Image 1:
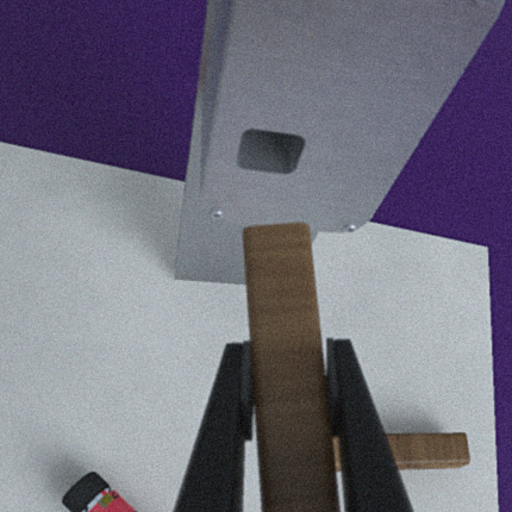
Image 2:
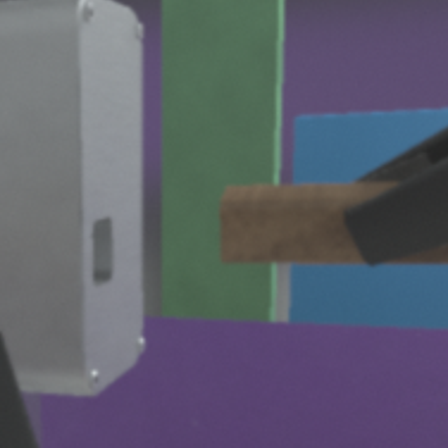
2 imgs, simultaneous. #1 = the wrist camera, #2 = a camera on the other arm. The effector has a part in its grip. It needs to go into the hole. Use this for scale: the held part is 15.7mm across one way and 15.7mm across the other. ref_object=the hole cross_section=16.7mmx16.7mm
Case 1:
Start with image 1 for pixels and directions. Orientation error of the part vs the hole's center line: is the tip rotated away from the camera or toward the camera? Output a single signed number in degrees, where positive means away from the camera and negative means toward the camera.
-1
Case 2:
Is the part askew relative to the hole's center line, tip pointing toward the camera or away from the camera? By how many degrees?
toward, 1 degree
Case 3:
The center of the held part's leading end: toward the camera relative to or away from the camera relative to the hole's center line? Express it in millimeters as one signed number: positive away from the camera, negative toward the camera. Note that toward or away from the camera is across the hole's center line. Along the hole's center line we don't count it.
-6.8
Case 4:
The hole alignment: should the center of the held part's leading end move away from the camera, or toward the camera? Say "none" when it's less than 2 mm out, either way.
away
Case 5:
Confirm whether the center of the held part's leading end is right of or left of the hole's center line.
right
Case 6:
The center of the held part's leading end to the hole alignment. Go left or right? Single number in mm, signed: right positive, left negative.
-1.2
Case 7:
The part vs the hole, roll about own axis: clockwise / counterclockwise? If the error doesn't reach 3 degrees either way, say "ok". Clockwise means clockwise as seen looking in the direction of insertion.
counterclockwise
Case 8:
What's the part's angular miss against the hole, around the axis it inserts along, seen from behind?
14 degrees counterclockwise
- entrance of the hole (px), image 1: [270, 152]
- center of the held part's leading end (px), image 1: [277, 241]
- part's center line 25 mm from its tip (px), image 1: [285, 338]
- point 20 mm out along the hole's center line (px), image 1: [271, 217]
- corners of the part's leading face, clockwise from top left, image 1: [240, 226], [310, 221], [309, 254], [246, 259]
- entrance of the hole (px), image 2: [102, 251]
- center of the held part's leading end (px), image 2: [224, 224]
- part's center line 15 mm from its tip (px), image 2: [289, 223]
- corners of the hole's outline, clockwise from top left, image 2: [92, 221], [112, 216], [113, 279], [93, 288]
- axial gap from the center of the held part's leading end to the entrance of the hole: 30.8 mm
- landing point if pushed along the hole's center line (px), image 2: [102, 224]
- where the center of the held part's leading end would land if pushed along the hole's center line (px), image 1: [274, 135]
